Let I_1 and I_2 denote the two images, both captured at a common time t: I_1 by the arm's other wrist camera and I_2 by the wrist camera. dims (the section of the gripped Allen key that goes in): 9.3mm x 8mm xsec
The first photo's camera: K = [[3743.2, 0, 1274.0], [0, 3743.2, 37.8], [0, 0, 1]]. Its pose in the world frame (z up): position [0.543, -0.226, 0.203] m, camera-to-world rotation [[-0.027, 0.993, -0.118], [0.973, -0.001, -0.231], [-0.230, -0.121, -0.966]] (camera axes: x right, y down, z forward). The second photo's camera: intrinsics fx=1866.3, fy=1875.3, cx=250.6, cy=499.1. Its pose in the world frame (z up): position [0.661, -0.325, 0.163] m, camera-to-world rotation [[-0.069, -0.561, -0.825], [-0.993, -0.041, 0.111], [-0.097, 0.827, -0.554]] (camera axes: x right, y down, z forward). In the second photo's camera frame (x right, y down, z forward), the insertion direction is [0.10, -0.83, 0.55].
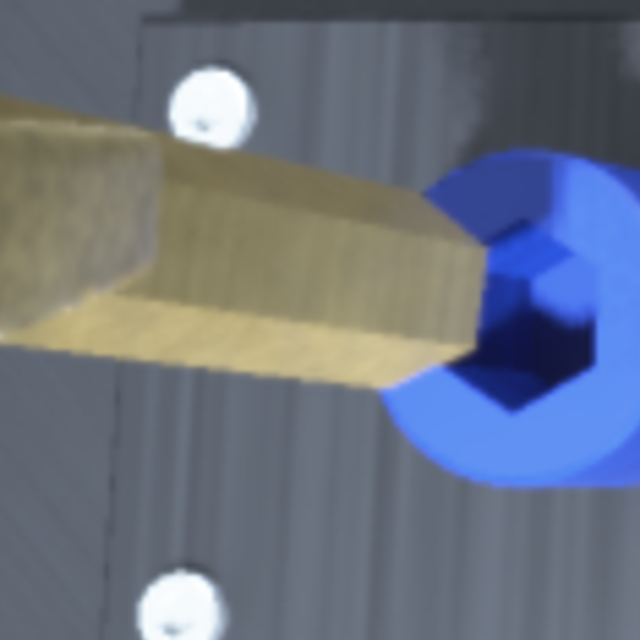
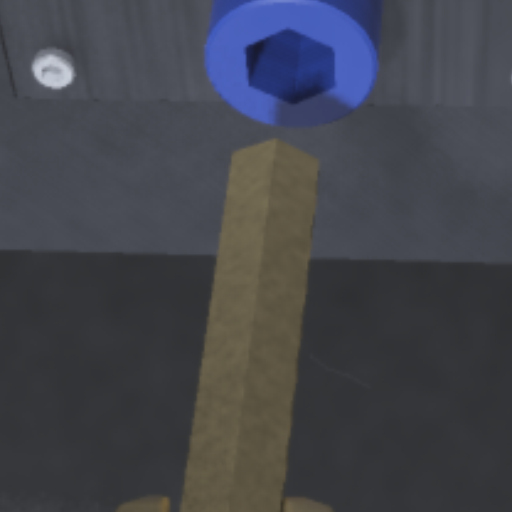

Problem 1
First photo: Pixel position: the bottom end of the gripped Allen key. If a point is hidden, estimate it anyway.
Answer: (407, 291)
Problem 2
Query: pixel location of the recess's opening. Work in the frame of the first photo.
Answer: (517, 316)
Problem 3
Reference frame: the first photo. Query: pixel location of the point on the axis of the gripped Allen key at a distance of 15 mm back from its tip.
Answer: (252, 263)
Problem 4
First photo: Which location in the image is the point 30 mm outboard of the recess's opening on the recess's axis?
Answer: (217, 281)
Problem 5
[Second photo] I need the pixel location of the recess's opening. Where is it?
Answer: (290, 67)
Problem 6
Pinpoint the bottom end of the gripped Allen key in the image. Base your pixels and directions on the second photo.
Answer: (275, 168)
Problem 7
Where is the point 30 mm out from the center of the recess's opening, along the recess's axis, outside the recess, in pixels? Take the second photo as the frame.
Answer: (261, 307)
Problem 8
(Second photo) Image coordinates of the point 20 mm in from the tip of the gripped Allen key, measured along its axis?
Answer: (253, 339)
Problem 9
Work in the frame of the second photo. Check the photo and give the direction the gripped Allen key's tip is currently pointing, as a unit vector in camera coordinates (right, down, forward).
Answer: [0.10, -0.84, 0.54]
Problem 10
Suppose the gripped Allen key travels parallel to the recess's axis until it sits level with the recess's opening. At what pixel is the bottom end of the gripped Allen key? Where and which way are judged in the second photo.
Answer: (287, 71)
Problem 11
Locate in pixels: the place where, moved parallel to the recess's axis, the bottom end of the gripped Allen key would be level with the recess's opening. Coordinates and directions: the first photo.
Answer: (524, 305)
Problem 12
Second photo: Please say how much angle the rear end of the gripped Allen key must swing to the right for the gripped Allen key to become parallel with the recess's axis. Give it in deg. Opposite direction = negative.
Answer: 0
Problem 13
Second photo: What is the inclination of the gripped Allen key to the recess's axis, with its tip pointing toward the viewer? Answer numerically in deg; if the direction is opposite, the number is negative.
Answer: 1
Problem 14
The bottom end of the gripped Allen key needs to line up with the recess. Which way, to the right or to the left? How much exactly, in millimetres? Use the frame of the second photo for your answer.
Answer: 0 mm
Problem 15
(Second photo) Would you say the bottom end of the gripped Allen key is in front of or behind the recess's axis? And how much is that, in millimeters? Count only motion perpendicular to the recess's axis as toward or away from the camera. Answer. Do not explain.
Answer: Behind, 1 mm
